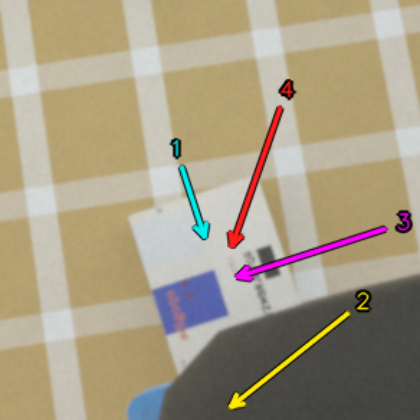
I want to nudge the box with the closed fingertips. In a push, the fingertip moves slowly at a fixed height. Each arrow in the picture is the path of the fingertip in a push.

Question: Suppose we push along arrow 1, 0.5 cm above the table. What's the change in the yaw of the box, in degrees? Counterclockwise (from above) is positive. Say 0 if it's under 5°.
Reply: 0
